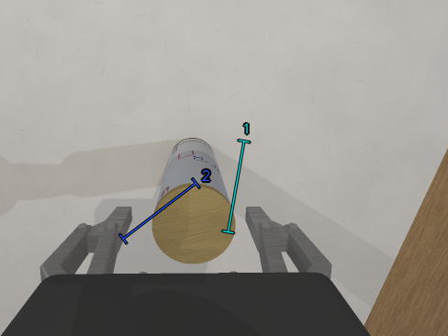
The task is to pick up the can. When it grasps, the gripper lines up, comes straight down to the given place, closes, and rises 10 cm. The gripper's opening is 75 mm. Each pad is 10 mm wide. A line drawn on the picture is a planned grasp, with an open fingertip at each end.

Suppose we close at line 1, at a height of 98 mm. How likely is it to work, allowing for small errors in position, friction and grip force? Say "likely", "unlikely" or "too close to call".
unlikely
